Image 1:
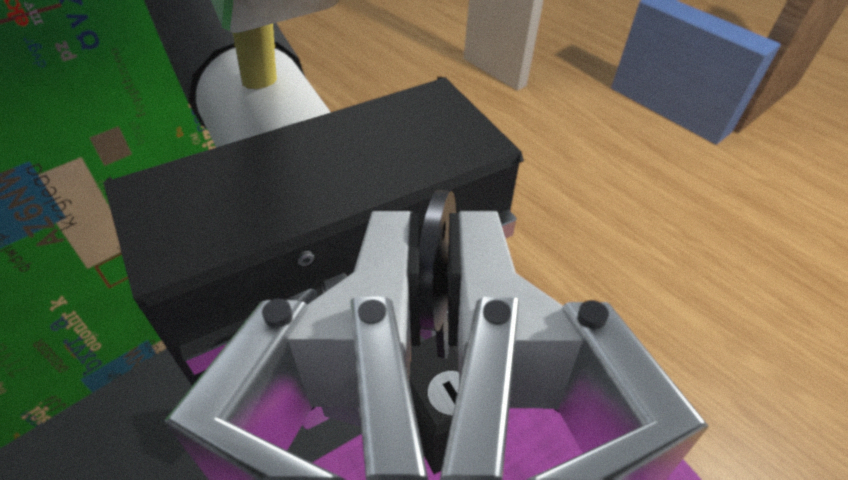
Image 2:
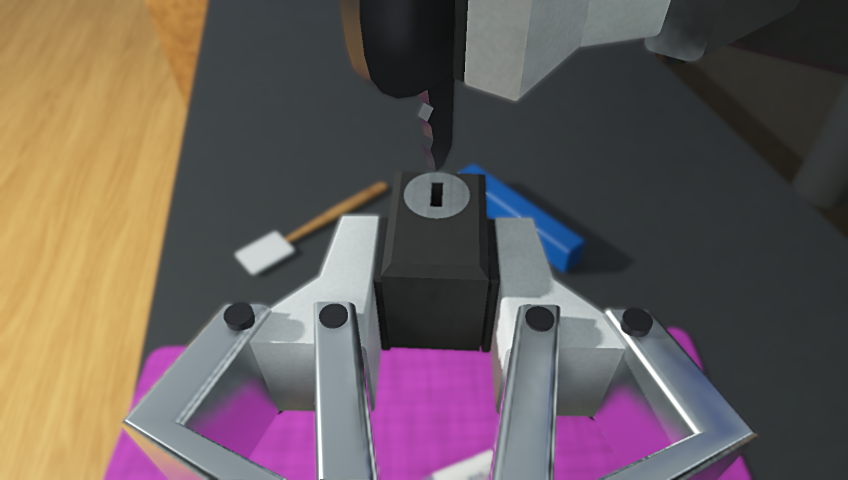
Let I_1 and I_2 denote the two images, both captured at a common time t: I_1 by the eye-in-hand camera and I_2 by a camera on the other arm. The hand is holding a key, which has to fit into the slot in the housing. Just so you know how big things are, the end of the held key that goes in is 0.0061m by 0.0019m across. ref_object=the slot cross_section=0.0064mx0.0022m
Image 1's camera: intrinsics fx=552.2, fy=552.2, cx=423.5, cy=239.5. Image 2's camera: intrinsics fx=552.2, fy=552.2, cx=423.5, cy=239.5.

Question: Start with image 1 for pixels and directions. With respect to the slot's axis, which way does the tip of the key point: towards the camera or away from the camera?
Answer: towards

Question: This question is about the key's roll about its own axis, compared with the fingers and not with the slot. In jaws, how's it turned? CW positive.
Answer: +11°

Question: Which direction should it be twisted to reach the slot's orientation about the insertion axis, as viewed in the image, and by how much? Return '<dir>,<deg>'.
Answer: counterclockwise,39

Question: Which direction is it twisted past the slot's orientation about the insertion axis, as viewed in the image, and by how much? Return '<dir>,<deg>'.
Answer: clockwise,39

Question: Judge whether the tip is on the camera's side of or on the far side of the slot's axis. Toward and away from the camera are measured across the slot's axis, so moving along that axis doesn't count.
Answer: far side

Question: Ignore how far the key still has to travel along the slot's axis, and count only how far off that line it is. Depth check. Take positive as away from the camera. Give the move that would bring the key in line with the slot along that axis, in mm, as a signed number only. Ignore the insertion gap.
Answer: -3.9

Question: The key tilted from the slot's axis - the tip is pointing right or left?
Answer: right

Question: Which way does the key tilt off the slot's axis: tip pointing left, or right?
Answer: right
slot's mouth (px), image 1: (451, 392)
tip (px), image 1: (444, 355)
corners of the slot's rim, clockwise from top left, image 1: (441, 384), (449, 380), (462, 400), (454, 404)
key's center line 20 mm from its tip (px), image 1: (440, 298)
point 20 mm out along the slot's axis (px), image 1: (453, 348)
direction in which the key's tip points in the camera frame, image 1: [0.06, 0.75, 0.66]
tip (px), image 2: (435, 165)
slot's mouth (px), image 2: (436, 194)
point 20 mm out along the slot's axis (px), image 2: (437, 102)
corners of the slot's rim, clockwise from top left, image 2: (431, 182), (443, 182), (442, 207), (430, 206)
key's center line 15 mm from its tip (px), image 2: (435, 92)
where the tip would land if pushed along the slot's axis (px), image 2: (435, 212)
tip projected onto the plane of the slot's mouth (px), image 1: (443, 378)

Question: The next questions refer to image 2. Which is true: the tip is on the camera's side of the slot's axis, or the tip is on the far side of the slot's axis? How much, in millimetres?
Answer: 4.5 mm to the camera's side

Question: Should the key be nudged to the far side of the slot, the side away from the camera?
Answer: Yes
